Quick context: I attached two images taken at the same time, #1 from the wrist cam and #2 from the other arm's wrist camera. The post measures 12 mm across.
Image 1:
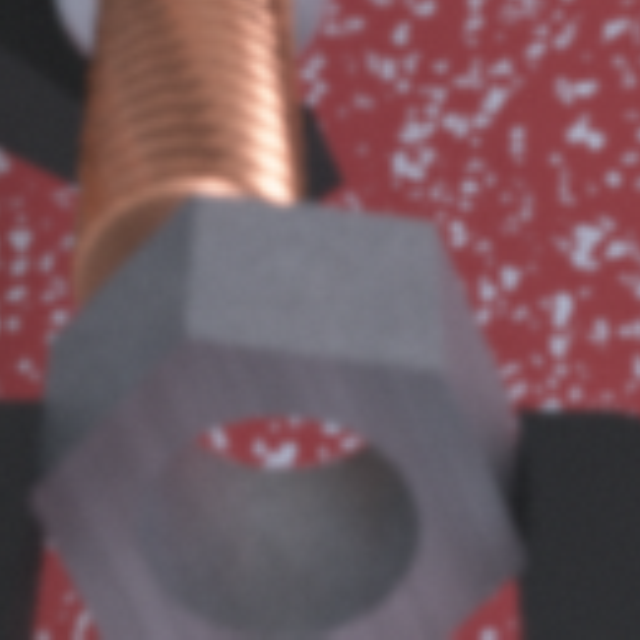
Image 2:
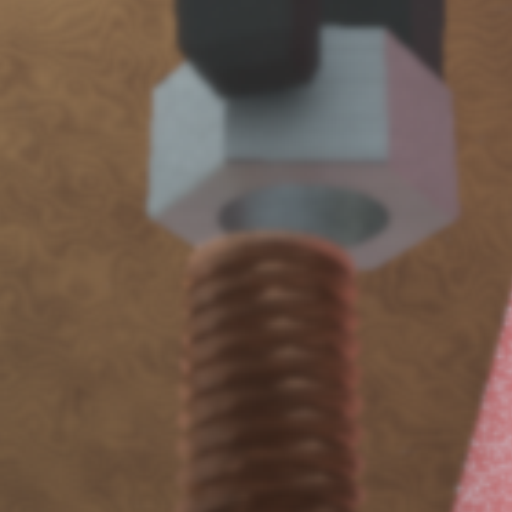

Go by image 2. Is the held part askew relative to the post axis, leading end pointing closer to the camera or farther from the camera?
farther
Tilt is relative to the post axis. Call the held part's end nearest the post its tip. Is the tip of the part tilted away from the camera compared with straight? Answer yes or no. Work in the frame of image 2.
yes
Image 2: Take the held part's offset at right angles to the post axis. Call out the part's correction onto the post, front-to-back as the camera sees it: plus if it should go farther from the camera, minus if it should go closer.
-3.9 mm
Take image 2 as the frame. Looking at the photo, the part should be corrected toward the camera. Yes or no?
Yes
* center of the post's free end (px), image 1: (190, 283)
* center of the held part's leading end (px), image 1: (282, 366)
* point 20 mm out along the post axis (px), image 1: (186, 597)
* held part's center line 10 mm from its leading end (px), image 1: (279, 526)
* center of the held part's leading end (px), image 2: (303, 219)
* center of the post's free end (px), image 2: (270, 264)
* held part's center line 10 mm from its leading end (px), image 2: (302, 93)
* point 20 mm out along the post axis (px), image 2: (270, 13)
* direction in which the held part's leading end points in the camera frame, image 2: [0.00, 0.81, -0.58]
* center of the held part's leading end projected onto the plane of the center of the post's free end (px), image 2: (304, 288)
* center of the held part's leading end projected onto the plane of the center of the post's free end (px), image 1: (279, 295)
